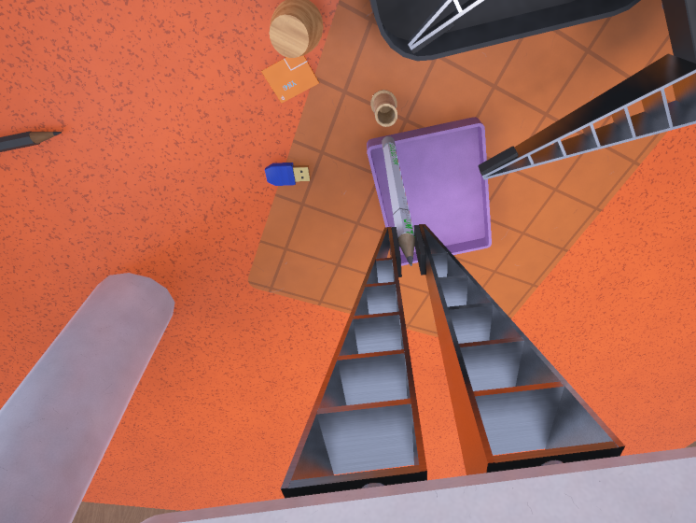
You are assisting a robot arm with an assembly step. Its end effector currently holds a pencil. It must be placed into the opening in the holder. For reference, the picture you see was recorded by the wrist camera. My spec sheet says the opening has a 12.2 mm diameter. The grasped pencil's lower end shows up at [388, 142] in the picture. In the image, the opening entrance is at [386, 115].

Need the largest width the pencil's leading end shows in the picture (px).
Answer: 10 px
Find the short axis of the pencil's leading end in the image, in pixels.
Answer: 10 px
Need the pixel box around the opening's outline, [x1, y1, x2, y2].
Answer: [377, 106, 394, 124]
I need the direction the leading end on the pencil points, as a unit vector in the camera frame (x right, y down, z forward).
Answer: [-0.10, -0.58, 0.81]
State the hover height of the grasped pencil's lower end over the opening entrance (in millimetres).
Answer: 7.3 mm
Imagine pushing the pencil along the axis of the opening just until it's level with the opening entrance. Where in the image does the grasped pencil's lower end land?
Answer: [387, 138]
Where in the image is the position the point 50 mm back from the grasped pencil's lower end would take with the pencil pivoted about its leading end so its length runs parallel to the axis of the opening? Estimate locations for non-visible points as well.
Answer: [393, 171]
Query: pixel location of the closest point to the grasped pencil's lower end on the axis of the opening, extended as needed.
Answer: [387, 118]
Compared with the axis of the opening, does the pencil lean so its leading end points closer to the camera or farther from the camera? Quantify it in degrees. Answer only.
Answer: farther, 1 deg
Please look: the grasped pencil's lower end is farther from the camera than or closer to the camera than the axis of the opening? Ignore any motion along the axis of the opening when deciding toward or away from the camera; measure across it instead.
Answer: farther
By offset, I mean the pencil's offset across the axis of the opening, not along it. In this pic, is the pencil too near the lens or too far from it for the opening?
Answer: Too far
